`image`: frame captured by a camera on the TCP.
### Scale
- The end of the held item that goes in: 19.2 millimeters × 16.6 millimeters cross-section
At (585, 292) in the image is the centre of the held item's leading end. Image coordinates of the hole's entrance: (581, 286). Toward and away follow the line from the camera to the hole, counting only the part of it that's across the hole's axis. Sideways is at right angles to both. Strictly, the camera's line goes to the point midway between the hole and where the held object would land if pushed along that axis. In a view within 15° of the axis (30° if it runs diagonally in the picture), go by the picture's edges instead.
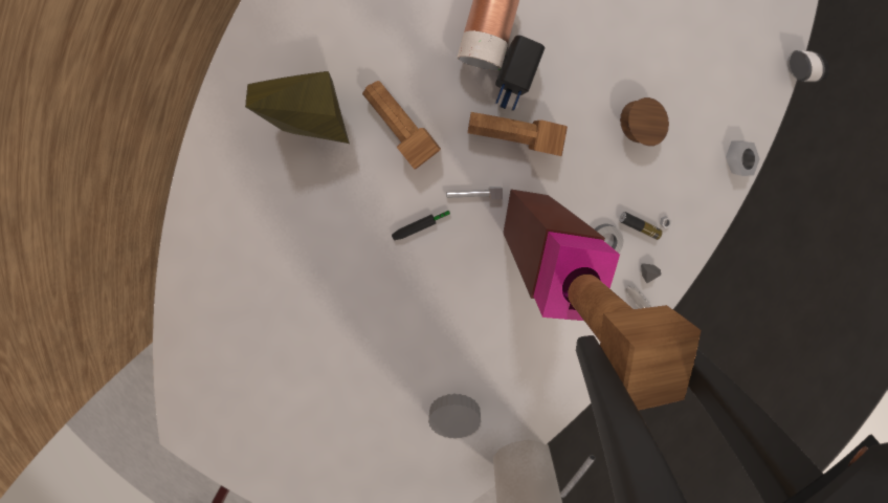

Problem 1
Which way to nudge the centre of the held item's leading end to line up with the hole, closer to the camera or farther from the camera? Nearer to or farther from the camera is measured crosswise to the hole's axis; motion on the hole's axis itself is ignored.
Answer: Closer

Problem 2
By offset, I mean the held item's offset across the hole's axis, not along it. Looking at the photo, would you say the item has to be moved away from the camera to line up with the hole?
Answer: No

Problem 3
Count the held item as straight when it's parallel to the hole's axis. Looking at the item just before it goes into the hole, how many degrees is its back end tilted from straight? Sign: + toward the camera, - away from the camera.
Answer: +6°

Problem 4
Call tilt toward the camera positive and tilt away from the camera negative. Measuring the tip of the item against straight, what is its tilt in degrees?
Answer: -6°

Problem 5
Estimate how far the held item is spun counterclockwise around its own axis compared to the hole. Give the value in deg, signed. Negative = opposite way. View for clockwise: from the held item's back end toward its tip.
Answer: 12

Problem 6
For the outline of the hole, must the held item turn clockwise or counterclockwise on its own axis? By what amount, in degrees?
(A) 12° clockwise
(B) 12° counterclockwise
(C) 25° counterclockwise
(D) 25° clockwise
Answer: A
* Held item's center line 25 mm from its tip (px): (605, 313)
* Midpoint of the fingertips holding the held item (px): (624, 336)
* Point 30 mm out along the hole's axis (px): (606, 320)
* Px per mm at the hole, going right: 2.2
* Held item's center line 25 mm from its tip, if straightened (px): (605, 320)
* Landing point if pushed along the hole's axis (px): (584, 290)
